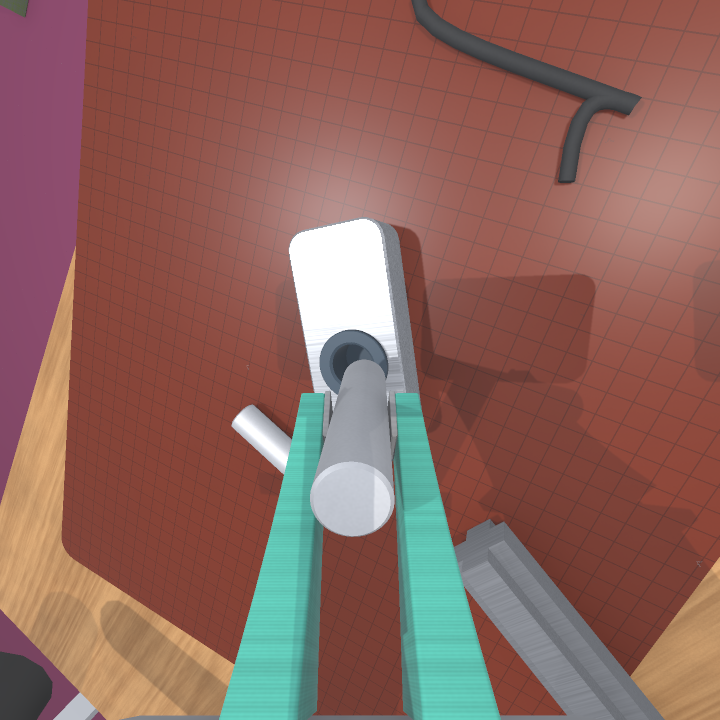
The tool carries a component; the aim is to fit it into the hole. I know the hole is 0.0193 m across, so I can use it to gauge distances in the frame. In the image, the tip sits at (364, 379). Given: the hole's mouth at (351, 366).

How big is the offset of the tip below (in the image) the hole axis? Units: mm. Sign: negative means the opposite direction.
0.8

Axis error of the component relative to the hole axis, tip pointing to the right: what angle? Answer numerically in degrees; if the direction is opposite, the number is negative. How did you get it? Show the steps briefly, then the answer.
Tip at (364, 379)
50 mm back along its center line: (359, 431)
If it were straight, that would be at (307, 426)
The difference has a component of 49.2 px to the right
At about 3.33 px/mm, that's 49.2 / 3.33 = 14.8 mm
Its rear end leans asin(14.8 / 50) = 17° that way, so its tip points to the left
=> -17

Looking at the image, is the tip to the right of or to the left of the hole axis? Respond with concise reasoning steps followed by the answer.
Tip at (364, 379), hole at (351, 366)
Gap along the axis ≈ 15.4 mm
Pushed straight in, it lands at (375, 370)
Its miss has a component of 24.0 px to the right
Scale that way ≈ 2.18 px/mm
Offset = 24.0 / 2.18 = 11.0 mm
=> Right

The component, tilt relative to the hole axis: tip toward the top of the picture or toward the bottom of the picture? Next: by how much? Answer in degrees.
0°
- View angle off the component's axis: 17°
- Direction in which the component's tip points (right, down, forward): [0.04, -0.24, 0.97]
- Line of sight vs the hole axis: 25°
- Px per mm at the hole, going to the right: 2.1
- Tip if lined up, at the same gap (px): (338, 375)
